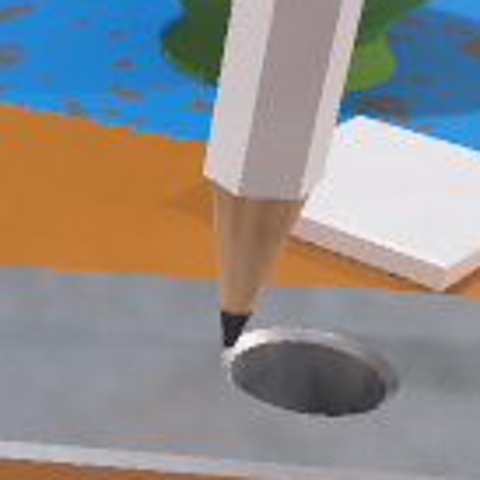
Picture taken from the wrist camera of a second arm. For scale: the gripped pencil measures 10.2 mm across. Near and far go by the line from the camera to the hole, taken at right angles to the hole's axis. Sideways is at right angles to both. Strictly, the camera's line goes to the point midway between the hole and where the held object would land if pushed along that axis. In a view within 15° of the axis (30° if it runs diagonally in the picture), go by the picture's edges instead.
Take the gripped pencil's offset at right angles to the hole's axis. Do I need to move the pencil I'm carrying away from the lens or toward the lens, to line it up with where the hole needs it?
I need to move it toward the lens.
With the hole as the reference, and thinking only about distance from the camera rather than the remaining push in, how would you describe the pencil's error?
Further from the camera than the target
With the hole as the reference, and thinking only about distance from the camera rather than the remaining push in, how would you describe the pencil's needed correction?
Closer to the camera
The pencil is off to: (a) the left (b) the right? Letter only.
a
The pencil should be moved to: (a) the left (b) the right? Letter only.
b
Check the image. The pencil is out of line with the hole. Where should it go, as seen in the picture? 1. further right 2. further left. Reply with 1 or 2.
1
